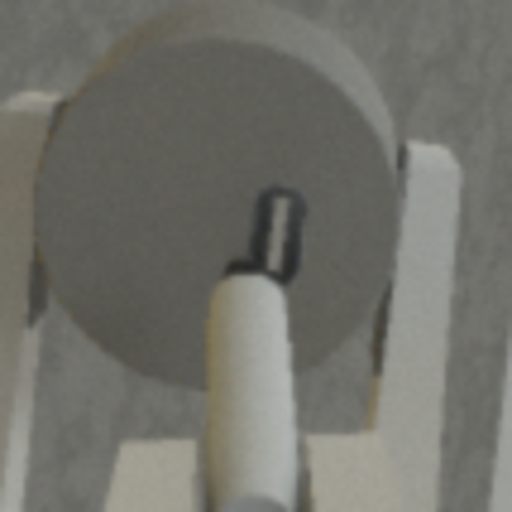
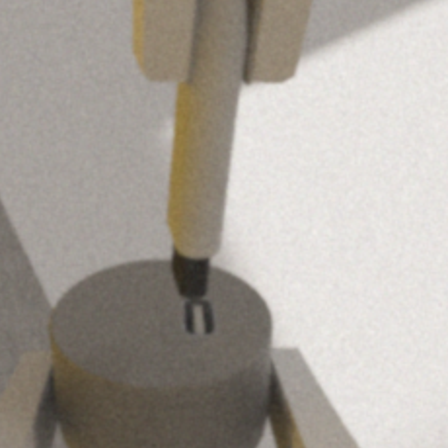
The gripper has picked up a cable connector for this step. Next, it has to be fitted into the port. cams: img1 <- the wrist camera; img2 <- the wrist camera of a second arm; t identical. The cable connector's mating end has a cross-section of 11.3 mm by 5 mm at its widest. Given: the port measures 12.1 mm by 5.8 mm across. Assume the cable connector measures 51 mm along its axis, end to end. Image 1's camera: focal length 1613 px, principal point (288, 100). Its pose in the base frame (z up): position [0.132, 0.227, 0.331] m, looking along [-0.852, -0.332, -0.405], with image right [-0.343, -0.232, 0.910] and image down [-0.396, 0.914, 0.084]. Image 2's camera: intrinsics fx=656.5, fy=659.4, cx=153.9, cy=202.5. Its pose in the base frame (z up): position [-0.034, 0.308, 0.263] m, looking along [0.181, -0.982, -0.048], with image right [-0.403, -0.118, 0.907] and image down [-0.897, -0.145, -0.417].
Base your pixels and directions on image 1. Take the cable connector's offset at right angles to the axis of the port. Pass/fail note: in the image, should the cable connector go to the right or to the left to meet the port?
To the right
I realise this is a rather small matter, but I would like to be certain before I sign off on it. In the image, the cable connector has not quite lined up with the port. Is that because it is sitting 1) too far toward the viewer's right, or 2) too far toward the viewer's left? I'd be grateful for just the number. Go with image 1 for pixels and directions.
2
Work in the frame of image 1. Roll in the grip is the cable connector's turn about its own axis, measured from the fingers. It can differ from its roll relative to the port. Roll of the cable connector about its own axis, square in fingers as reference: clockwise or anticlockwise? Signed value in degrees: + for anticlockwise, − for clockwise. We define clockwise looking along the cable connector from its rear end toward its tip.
0
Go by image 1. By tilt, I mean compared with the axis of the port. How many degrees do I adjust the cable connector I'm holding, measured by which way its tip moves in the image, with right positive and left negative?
5°
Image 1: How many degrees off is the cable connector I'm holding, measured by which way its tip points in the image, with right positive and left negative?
-5°
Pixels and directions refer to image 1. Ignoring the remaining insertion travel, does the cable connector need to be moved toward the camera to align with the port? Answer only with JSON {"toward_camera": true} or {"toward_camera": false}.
{"toward_camera": true}
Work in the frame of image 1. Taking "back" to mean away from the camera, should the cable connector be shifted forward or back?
forward
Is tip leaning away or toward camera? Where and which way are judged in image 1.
toward
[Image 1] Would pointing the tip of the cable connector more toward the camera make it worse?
Yes
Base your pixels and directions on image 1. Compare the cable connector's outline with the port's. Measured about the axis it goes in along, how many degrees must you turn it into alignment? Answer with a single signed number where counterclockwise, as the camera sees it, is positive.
-8 degrees
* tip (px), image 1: (247, 304)
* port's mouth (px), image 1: (277, 236)
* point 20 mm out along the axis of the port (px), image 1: (269, 298)
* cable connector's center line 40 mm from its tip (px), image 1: (253, 494)
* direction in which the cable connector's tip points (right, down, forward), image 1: [-0.04, -0.29, 0.96]
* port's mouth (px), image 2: (198, 316)
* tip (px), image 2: (188, 280)
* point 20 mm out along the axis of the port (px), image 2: (200, 223)
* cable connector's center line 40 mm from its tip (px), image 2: (209, 60)
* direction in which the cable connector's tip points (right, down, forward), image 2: [-0.06, 0.89, 0.46]
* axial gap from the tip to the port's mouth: 10.8 mm
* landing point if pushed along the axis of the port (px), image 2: (188, 330)
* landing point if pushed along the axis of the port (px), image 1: (252, 271)
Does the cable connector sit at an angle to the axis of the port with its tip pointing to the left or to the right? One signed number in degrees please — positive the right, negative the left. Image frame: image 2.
-5
